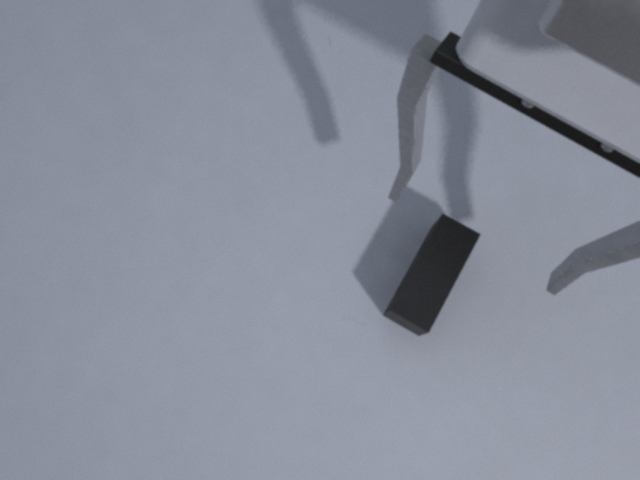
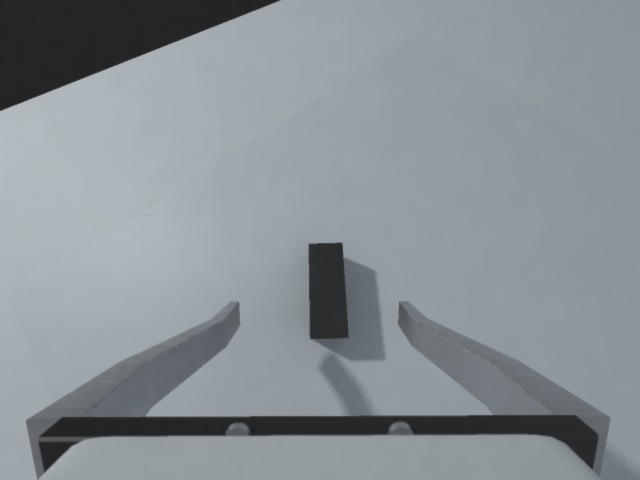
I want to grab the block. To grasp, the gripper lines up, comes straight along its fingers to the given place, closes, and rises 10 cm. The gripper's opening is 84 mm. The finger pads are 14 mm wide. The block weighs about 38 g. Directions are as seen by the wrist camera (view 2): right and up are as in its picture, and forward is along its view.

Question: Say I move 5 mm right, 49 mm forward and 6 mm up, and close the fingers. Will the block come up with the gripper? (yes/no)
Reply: yes
